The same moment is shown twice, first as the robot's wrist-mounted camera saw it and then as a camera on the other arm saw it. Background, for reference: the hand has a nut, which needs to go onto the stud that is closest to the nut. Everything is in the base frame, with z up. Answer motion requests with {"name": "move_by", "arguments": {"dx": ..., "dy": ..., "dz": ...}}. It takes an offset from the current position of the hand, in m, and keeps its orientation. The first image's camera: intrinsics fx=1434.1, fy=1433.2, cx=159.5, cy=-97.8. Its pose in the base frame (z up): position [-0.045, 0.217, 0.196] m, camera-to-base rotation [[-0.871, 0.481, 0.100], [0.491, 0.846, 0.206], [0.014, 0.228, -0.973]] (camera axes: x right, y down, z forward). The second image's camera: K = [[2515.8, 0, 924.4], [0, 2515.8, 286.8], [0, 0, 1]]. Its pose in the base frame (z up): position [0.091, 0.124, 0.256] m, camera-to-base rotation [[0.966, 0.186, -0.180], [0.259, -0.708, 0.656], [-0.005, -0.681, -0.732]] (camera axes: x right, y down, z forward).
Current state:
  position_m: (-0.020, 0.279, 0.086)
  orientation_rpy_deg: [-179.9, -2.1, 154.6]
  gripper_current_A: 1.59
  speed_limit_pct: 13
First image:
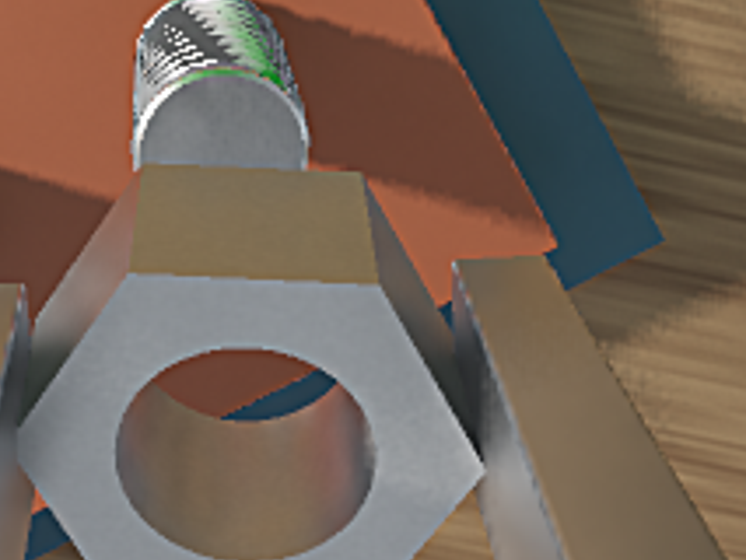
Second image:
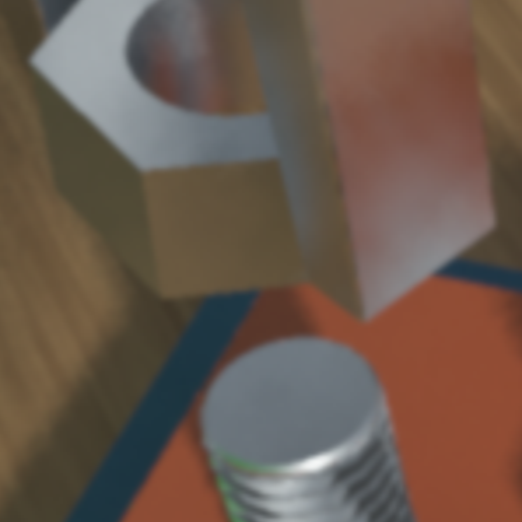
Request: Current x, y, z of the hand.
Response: (-0.020, 0.279, 0.086)
